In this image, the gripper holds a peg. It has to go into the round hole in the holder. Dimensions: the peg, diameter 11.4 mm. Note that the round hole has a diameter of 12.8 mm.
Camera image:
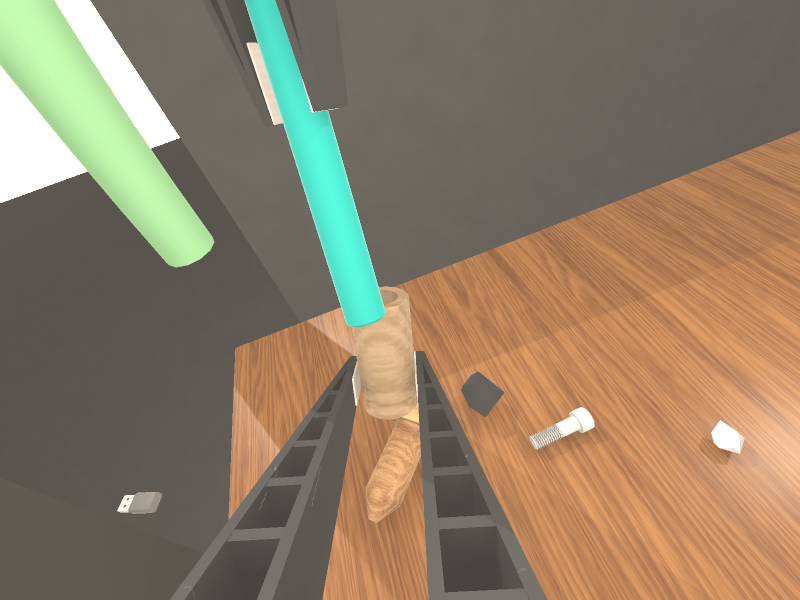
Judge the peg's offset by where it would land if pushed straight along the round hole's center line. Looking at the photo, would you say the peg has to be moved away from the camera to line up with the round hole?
Yes
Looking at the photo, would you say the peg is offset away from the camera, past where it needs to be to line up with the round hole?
No
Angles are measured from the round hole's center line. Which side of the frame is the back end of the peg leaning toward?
Left
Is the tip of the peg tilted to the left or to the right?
The tip is tilted to the right.
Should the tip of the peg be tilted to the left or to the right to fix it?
The tip should be tilted to the left.
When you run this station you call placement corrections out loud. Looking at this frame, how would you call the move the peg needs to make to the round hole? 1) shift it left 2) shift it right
2
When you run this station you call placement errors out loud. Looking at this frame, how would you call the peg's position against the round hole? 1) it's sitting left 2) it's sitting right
1
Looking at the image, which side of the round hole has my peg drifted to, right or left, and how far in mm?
Left, 4 mm
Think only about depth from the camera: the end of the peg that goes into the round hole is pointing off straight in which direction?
Toward the camera
